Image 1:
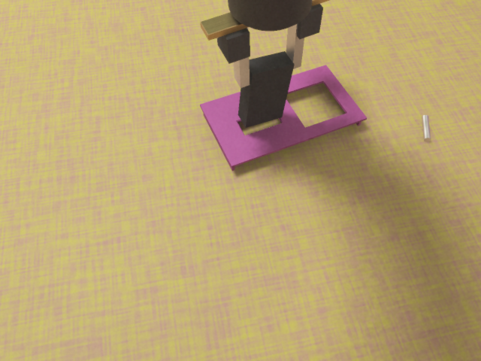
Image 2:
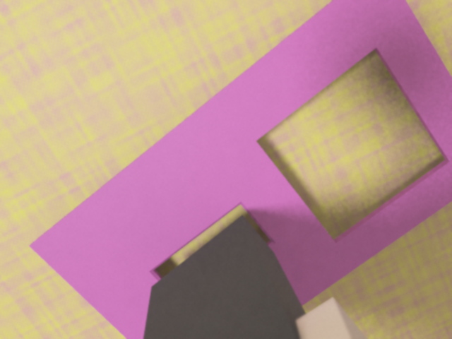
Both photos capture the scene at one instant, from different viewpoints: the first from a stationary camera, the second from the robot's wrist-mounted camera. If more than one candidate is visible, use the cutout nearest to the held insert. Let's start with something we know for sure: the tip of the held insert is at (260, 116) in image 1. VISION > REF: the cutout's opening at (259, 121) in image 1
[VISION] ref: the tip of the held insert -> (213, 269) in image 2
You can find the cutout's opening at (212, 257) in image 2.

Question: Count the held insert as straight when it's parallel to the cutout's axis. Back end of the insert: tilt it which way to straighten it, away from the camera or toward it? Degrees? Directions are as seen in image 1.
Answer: Toward the camera, 2°
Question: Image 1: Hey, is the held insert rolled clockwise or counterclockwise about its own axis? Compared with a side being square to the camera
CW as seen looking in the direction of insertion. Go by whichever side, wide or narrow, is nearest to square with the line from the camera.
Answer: counterclockwise
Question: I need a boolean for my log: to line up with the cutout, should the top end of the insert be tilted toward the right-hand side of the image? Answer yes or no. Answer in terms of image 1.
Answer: no
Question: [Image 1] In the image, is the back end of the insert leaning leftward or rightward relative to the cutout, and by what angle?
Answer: Rightward, 3°
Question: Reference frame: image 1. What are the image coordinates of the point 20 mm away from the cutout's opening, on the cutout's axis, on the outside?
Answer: (260, 108)
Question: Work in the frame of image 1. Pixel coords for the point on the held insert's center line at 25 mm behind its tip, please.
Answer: (263, 98)
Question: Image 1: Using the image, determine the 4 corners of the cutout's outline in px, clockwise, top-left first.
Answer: (237, 121), (273, 109), (282, 122), (244, 134)
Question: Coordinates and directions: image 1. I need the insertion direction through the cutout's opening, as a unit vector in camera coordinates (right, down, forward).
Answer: [-0.02, 0.53, 0.85]
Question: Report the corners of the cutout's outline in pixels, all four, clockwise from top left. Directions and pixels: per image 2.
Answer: (152, 271), (240, 205), (272, 243), (186, 306)
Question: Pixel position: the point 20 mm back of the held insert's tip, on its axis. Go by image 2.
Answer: (217, 298)
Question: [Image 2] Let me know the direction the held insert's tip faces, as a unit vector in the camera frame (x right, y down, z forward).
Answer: [-0.10, -0.22, 0.97]
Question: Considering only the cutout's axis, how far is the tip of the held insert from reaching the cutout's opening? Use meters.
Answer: 0.009 m
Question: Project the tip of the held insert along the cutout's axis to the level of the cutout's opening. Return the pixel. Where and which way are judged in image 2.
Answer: (212, 257)
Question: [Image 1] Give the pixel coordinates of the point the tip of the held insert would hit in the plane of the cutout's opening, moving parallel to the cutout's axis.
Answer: (259, 121)
